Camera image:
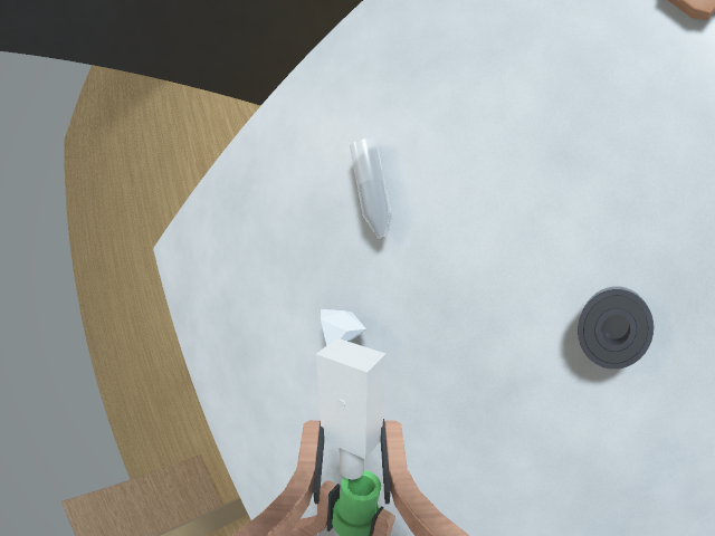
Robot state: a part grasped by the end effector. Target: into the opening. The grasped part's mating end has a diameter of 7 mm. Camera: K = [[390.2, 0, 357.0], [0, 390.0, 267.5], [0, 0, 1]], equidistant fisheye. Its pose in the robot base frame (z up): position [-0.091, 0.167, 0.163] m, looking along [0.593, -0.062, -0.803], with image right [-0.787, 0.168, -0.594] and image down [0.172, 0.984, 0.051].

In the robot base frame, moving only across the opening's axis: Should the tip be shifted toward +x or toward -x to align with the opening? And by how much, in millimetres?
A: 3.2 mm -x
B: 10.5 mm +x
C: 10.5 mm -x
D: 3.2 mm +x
A
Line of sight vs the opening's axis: 36 deg
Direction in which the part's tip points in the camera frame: [0.00, 0.94, 0.35]
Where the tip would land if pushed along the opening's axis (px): [351, 479]
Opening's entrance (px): [361, 484]
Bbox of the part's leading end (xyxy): [340, 462, 364, 479]
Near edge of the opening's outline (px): [359, 495]
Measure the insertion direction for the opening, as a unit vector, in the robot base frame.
[0.46, 0.87, -0.21]
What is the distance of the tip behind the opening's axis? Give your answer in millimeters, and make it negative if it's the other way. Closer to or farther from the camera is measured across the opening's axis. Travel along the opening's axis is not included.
1.6
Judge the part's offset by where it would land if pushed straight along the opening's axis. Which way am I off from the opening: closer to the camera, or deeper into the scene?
Deeper into the scene.
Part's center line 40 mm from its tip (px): [351, 359]
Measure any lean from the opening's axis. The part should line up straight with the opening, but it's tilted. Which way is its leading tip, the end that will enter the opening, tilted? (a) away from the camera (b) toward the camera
b
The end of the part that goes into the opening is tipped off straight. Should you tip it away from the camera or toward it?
away
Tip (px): [352, 470]
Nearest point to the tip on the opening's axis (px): [362, 476]
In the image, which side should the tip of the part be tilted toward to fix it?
Left
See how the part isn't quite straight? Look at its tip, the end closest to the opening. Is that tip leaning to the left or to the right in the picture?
Right
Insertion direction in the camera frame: [-0.09, 0.92, 0.38]
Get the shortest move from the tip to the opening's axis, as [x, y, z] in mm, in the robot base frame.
[-3.2, 1.6, -0.4]
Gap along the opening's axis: 4.2 mm
